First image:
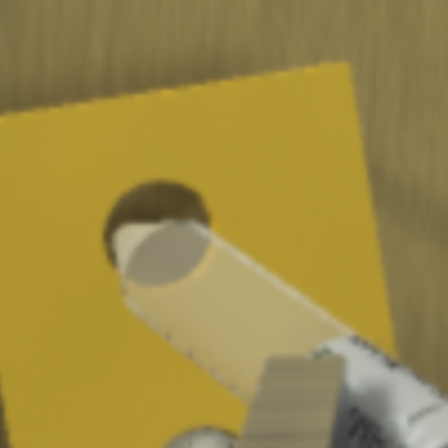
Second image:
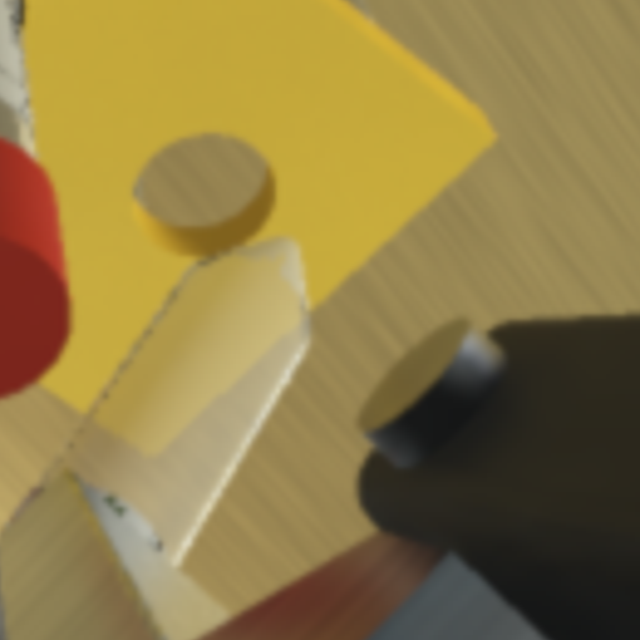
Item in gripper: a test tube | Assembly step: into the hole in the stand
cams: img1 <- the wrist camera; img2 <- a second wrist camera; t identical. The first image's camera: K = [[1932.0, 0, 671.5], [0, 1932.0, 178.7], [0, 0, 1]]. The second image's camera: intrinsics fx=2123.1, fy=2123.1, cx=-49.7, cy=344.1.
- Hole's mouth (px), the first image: (161, 235)
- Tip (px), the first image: (125, 237)
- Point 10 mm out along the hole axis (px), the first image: (174, 245)
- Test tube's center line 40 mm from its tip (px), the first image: (374, 423)
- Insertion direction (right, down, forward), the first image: [-0.37, -0.07, 0.93]
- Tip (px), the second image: (283, 250)
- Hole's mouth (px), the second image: (204, 196)
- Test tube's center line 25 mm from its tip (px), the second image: (149, 456)
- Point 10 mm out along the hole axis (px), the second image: (222, 269)
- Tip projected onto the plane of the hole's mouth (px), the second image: (260, 170)
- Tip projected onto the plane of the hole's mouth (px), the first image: (113, 226)

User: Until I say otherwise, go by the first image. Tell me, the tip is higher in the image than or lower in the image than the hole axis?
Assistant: Higher

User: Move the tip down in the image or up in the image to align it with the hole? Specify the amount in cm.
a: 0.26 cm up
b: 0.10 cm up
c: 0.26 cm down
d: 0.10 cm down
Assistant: d

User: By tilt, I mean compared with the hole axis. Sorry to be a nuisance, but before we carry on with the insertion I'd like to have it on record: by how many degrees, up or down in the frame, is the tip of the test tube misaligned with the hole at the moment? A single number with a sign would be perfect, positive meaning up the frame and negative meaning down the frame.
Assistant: +17°

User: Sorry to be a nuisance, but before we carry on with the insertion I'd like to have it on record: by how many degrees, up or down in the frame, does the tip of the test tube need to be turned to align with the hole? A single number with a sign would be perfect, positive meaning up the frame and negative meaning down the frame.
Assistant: -17°

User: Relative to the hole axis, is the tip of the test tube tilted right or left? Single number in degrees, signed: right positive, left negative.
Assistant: -22
